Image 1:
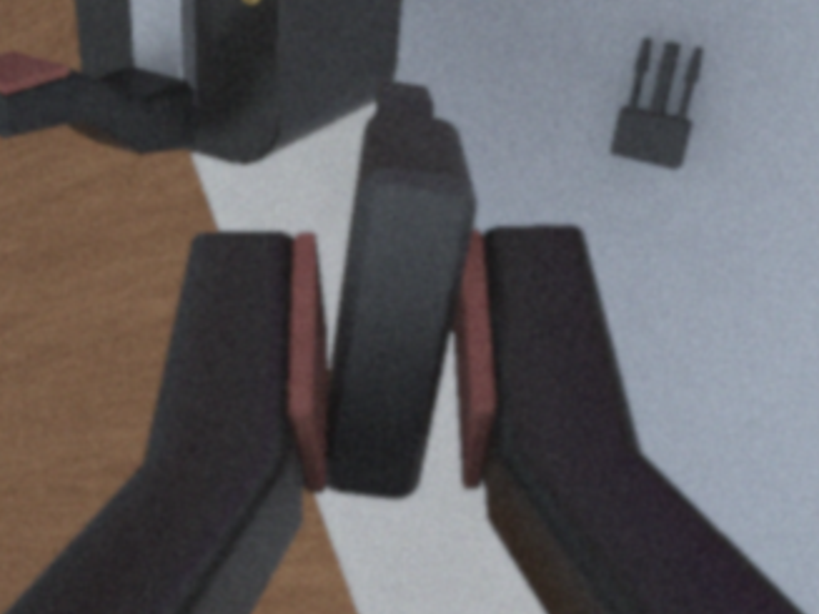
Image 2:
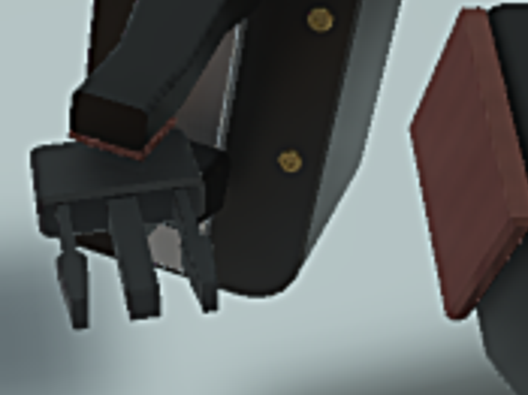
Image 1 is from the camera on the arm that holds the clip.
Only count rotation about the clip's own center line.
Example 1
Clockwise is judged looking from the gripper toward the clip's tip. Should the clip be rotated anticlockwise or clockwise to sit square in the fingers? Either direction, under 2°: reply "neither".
anticlockwise
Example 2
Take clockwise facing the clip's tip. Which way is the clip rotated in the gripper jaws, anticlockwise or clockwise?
anticlockwise
